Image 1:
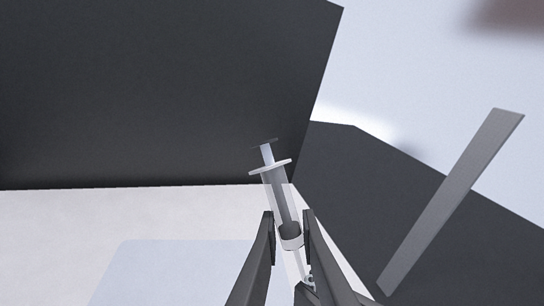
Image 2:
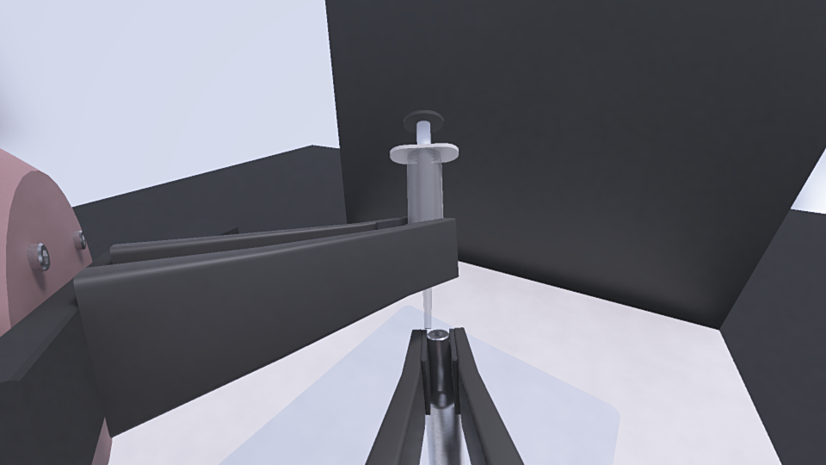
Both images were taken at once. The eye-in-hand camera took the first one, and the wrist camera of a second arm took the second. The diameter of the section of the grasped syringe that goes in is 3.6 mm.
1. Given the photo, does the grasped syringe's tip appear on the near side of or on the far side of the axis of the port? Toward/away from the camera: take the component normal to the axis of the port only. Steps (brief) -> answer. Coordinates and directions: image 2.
Image 2: leading end at (427, 328), port at (438, 333)
Image 1: leading end at (304, 279), port at (311, 279)
Let g be the gap along the axis, d the offset away from image 2's camera, and s the offset to the right in image 2
s ≈ -3.8 mm
In image 2 it looks 2.2 mm out along the axis: 0.9 g + 0.44 d + 0.01 s = 2.2
In image 1 it looks -4.1 mm across the axis (right is positive): -0.82 d + 0.57 s = -4.1
Solving: g = 1.3 mm, d = 2.4 mm
Answer: far side
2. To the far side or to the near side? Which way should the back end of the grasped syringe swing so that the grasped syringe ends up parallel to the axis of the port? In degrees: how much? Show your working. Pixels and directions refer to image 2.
If it were straight, the grasped syringe would be seen about 65° from end-on
It's seen about 84° from end-on
Its back end leans 84 - 65 = 19° to the far side, so its leading end points to the near side
Answer: 19° to the near side
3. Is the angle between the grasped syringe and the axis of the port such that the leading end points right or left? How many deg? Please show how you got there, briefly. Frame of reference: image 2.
Leading end at (427, 328)
50 mm back along its center line: (425, 206)
If it were straight, that would be at (418, 201)
The difference has a component of 5.9 px right
At about 2.51 px/mm, that's 5.9 / 2.51 = 2.4 mm
Its back end leans asin(2.4 / 50) = 3° that way, so its leading end points left
Answer: 3° left
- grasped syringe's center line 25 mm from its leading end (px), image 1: (293, 241)
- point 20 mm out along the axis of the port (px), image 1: (310, 253)
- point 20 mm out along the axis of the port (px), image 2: (434, 284)
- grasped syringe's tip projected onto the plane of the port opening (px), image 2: (428, 331)
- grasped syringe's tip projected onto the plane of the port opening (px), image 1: (304, 281)
